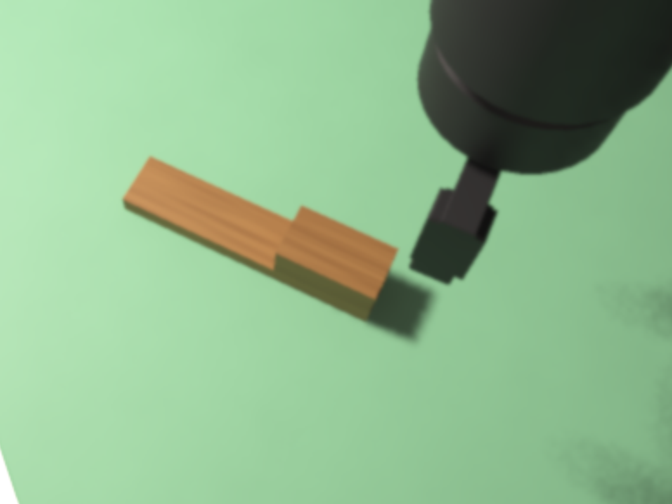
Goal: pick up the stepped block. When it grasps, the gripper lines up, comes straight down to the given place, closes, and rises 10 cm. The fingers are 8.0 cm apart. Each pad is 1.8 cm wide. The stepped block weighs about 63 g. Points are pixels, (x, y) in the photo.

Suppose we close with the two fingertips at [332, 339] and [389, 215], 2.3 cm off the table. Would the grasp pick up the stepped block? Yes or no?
Yes
